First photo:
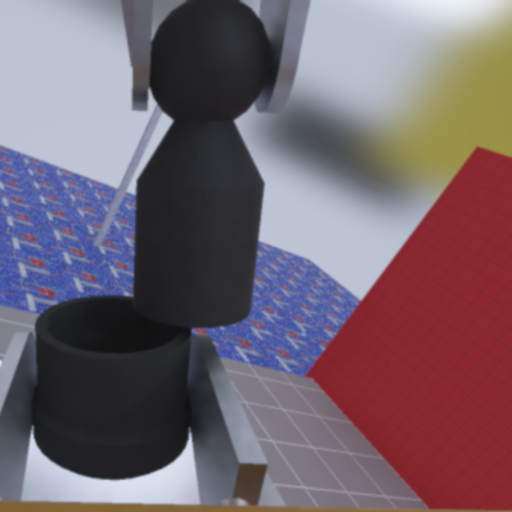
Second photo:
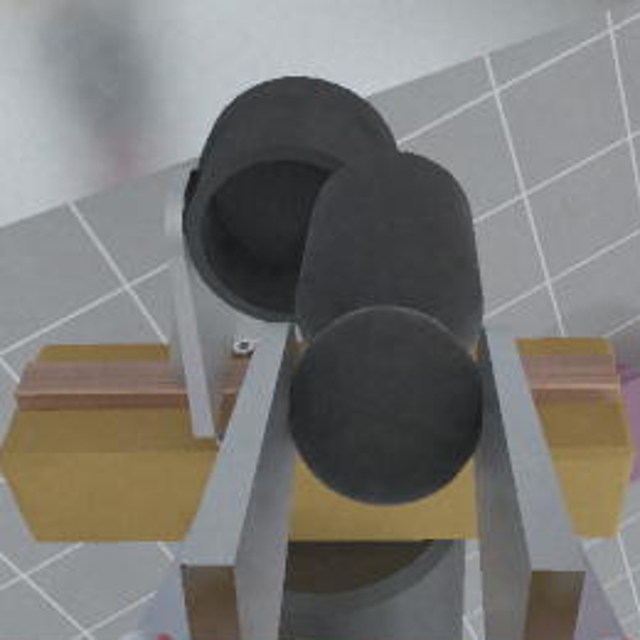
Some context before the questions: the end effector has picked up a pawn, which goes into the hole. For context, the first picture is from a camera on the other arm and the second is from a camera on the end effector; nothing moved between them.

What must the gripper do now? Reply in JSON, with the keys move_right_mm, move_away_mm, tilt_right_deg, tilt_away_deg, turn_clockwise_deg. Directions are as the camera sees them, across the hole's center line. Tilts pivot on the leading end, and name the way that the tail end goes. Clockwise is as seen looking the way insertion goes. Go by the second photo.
{"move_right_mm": -16.7, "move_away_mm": 6.4, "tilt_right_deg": 1, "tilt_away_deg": 3, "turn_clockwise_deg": 0}
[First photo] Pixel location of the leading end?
(190, 307)
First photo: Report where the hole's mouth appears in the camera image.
(113, 322)
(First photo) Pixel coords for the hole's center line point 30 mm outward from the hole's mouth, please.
(116, 185)
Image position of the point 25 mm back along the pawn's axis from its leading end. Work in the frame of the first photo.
(198, 196)
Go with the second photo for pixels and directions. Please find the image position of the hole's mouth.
(289, 240)
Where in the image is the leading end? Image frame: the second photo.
(392, 224)
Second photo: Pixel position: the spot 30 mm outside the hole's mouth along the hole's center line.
(269, 343)
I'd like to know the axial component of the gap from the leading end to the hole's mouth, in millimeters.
2.4
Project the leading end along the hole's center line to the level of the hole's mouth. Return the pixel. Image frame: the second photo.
(392, 218)
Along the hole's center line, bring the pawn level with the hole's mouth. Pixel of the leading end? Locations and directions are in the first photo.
(189, 317)
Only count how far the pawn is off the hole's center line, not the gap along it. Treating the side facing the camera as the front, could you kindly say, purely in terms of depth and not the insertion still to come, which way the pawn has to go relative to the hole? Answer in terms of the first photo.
Toward the front
